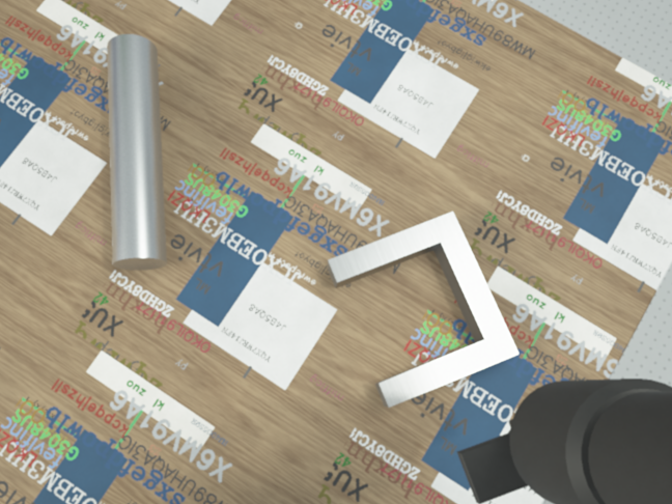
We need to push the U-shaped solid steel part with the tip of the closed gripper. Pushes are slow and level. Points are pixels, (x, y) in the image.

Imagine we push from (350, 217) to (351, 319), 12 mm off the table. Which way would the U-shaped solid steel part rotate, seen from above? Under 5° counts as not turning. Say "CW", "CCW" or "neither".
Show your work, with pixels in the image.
In the image, it goes mostly down.
The center of mass is at (432, 303).
The push's line passes left of the center of mass.
Pushing down, left of the center of mass, turns it counterclockwise.
Answer: CCW
